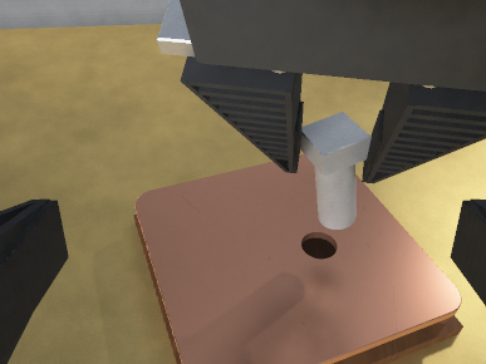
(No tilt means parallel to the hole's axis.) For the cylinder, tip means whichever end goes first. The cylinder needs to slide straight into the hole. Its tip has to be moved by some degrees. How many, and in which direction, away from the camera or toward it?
3 degrees, toward the camera.
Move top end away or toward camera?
away
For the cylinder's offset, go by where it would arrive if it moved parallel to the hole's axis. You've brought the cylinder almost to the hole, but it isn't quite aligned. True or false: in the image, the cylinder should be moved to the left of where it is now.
True
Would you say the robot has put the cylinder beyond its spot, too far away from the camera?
No
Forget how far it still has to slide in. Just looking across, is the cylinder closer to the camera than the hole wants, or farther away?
closer
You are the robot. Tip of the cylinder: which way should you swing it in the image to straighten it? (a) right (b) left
b
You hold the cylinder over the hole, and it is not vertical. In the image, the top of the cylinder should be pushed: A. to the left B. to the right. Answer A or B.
B
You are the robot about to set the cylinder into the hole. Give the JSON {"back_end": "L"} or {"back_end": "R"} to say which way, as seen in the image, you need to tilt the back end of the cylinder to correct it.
{"back_end": "R"}
